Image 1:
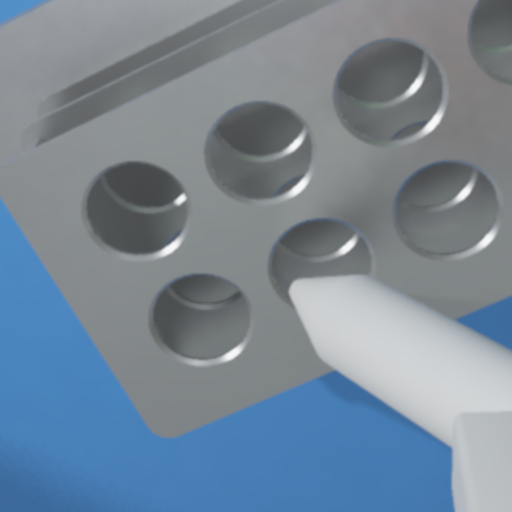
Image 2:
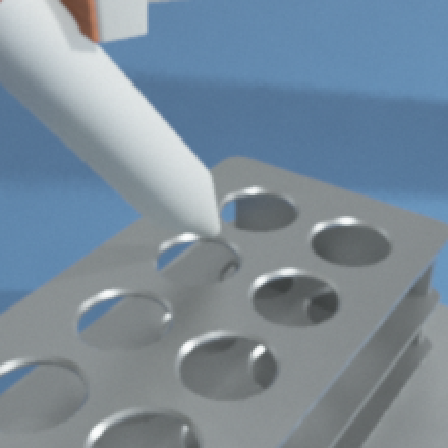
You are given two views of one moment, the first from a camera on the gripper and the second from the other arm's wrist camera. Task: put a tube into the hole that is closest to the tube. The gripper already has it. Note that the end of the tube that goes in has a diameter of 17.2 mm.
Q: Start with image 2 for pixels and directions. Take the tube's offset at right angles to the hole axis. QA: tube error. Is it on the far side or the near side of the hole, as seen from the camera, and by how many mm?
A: Far side, 3.8 mm

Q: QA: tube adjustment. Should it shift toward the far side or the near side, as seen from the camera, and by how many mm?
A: Near side, 3.8 mm

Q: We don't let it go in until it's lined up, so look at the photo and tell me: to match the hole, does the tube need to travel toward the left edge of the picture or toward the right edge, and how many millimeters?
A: Toward the left edge, 3.5 mm

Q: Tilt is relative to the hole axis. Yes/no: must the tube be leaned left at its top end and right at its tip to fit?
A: no

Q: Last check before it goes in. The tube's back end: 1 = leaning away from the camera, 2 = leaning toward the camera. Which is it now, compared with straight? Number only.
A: 2

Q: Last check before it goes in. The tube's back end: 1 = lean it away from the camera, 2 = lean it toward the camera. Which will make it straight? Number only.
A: 1
